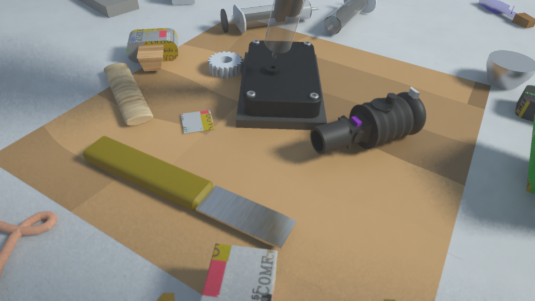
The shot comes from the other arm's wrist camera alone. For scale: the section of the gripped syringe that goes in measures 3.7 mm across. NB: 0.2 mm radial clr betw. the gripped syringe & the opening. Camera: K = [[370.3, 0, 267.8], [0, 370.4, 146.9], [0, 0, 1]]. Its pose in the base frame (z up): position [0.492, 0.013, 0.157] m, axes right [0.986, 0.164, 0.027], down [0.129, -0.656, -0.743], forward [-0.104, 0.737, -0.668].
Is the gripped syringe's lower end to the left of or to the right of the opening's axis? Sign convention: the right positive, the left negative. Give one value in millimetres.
1

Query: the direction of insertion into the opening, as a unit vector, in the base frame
[0.00, 0.00, -1.00]

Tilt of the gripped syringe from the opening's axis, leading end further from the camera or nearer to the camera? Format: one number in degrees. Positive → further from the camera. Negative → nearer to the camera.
15

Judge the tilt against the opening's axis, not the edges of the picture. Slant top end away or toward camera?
away

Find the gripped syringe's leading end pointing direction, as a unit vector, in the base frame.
[-0.20, 0.22, -0.95]

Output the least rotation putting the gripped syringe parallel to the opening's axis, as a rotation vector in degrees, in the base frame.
[-13, -12, 0]

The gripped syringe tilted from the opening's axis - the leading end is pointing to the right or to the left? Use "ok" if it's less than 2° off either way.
Left

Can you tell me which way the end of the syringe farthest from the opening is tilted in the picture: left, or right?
Right

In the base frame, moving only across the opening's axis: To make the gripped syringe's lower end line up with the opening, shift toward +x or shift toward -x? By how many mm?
-x, 1 mm
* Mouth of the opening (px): (272, 67)
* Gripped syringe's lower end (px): (273, 57)
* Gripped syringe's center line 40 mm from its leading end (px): (287, 8)
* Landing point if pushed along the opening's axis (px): (273, 68)
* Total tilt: 18°
